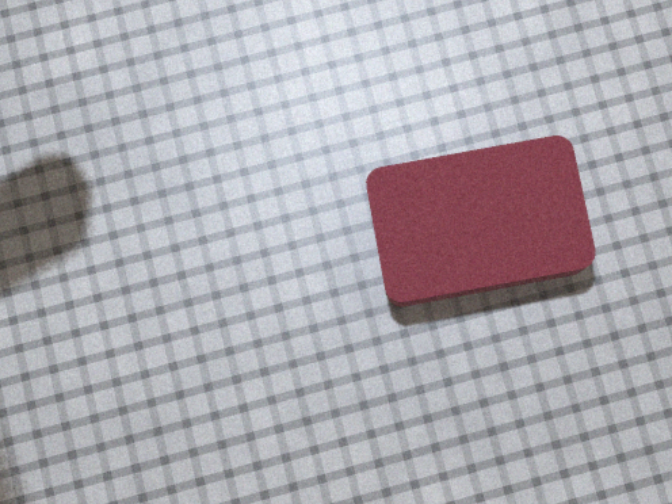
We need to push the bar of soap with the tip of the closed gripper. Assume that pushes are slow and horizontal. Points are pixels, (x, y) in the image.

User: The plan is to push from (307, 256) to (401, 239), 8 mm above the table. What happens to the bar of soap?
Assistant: It slides along with almost no turn.
